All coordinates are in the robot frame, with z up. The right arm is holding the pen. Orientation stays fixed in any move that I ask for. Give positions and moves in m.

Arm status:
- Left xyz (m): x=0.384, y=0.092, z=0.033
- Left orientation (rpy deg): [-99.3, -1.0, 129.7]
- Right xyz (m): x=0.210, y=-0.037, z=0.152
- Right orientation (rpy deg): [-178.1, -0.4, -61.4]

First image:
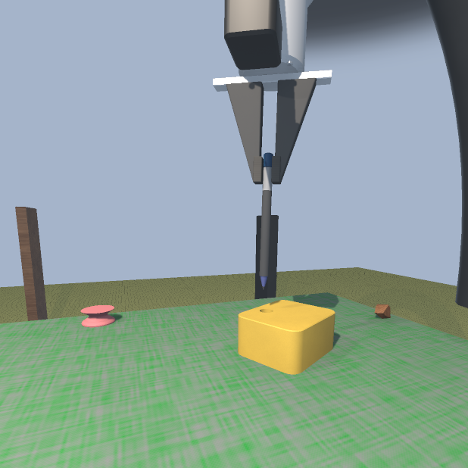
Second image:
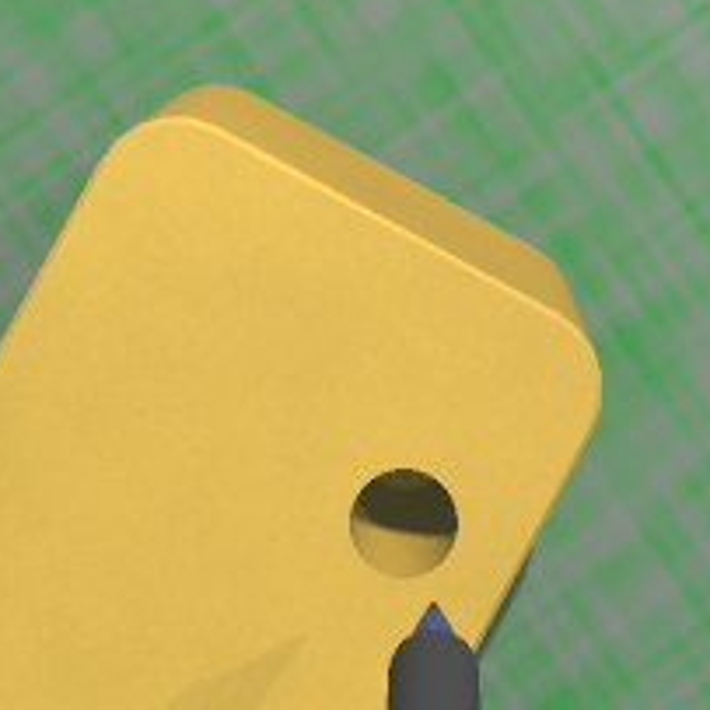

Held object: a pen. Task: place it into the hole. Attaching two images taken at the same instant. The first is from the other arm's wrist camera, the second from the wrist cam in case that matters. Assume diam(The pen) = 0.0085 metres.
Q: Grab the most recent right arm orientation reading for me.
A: [-178.1, -0.4, -61.4]
